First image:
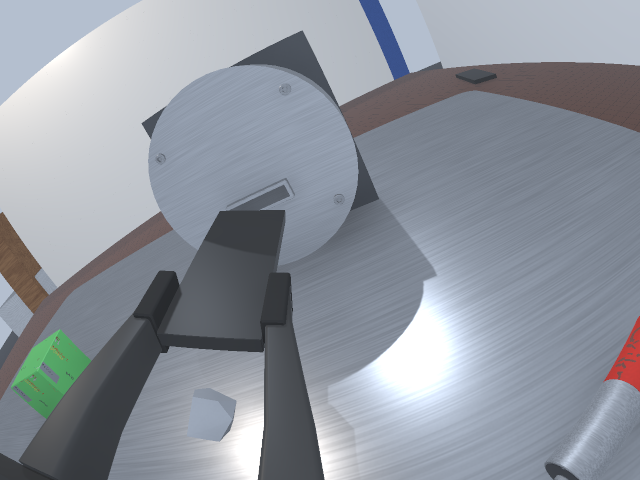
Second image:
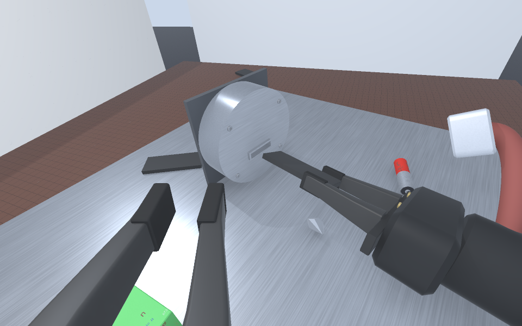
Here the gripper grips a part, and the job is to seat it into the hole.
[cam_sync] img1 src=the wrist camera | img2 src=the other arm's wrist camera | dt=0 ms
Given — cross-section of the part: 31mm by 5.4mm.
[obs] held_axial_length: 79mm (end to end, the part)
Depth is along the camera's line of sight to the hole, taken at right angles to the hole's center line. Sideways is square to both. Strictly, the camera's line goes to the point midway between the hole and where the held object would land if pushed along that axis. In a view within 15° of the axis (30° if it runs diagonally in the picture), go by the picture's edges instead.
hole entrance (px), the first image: (259, 203)
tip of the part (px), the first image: (252, 215)
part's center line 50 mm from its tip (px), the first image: (228, 281)
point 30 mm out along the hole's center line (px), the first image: (248, 231)
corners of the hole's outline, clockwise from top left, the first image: (229, 210), (284, 184), (290, 196), (236, 220)
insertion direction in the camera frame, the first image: [-0.01, -0.51, 0.86]
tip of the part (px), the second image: (271, 154)
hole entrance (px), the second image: (261, 149)
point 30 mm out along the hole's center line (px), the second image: (281, 159)
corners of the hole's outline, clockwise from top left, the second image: (250, 154), (270, 140), (270, 145), (251, 158)
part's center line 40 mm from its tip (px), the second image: (300, 169)
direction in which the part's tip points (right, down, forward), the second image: [-0.72, -0.40, 0.57]
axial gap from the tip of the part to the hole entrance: 16.2 mm
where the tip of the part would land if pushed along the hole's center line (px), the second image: (261, 148)
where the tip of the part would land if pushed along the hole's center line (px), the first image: (257, 201)

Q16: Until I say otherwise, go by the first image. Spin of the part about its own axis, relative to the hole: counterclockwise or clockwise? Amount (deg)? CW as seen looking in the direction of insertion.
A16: clockwise, 25°

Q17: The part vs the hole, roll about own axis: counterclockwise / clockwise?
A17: clockwise
